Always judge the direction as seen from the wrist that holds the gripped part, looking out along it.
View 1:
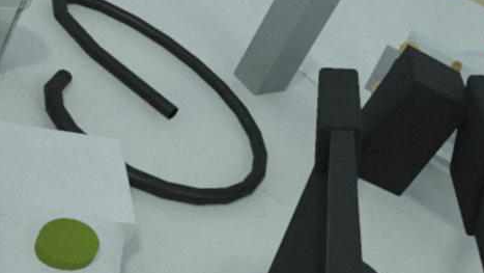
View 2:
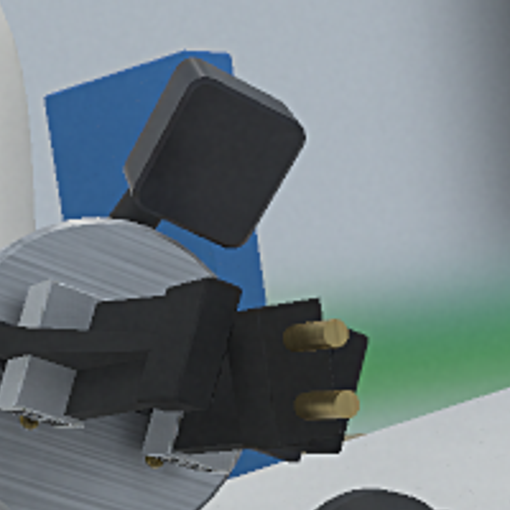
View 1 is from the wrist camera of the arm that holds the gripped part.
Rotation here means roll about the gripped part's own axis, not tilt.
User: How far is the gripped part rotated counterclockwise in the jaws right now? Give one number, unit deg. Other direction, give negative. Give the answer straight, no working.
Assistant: -27
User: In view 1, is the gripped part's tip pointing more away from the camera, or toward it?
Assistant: Away
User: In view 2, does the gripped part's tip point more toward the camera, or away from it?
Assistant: Toward
